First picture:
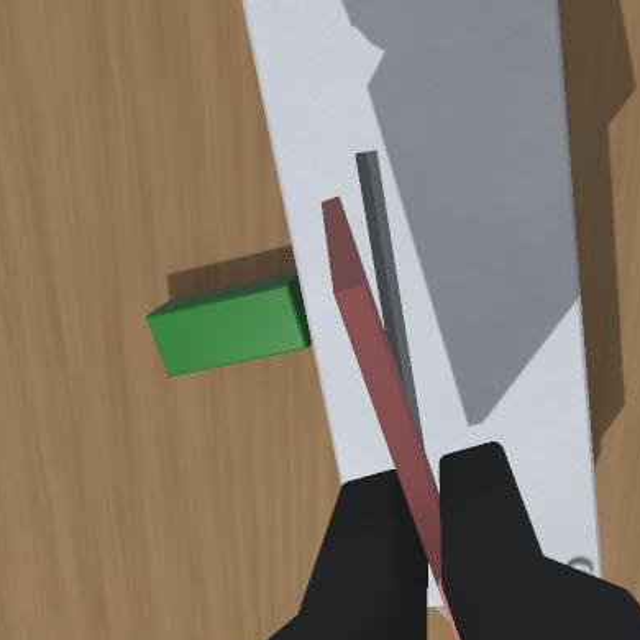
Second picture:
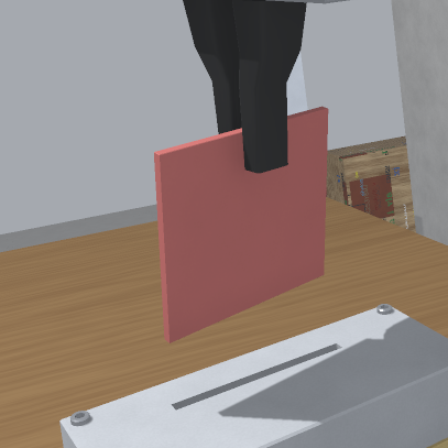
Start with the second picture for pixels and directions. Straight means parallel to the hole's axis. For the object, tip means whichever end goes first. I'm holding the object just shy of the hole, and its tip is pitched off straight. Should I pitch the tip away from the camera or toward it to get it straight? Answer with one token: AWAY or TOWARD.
TOWARD

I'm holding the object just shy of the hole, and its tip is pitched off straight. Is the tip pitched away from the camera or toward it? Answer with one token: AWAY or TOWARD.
AWAY

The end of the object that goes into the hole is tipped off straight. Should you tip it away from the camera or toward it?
toward

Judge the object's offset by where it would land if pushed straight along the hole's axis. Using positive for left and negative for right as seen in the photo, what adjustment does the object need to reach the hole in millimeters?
-2.2 mm

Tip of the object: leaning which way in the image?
Left

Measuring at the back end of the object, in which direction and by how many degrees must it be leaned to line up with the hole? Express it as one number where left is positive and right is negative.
+3°

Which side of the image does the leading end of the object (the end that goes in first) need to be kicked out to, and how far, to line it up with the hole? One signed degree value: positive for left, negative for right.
-3°

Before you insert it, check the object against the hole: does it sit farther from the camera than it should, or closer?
Closer

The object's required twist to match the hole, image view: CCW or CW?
CW
